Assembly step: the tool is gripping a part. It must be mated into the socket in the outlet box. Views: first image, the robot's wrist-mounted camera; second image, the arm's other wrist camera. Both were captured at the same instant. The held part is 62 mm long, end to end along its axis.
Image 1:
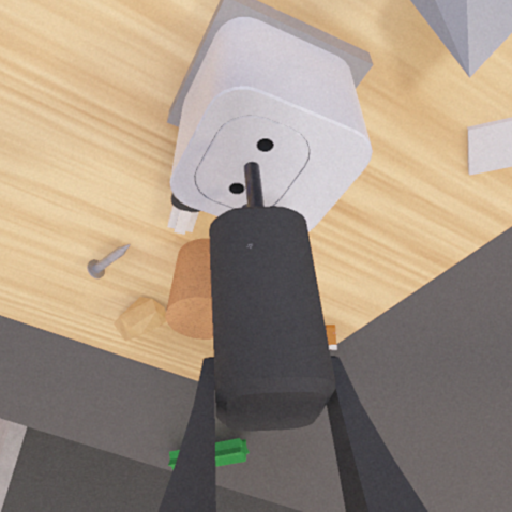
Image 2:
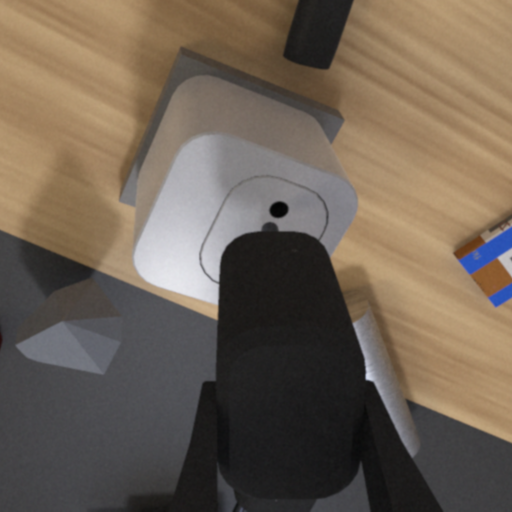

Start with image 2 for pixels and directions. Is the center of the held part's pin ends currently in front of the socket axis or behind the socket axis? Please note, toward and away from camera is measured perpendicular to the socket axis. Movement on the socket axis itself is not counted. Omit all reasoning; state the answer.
Behind
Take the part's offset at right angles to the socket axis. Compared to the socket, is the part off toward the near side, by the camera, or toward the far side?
Toward the far side, 1.3 mm.
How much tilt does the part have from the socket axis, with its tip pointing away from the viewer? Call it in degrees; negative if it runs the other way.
11
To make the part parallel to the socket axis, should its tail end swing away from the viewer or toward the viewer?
Away
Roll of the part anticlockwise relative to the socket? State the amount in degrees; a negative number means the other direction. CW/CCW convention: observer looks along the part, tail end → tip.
24
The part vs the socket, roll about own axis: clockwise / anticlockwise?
Anticlockwise
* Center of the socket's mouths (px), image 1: x=250, y=167
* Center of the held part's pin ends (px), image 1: x=249, y=186
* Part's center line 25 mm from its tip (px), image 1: x=257, y=263
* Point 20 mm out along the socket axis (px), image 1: x=250, y=214
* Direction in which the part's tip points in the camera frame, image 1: [-0.04, -0.80, 0.61]
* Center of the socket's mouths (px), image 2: x=263, y=238
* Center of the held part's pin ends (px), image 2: x=269, y=264
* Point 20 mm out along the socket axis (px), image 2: x=274, y=283
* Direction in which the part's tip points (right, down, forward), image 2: [0.03, -0.30, 0.95]
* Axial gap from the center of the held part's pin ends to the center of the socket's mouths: 1.00 cm
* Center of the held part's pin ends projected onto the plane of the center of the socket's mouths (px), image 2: x=264, y=242
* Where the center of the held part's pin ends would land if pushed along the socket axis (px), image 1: x=249, y=164
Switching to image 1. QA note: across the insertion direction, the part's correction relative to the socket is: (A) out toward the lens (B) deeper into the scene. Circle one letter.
B
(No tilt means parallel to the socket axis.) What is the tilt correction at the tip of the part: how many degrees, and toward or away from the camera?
10° away from the camera
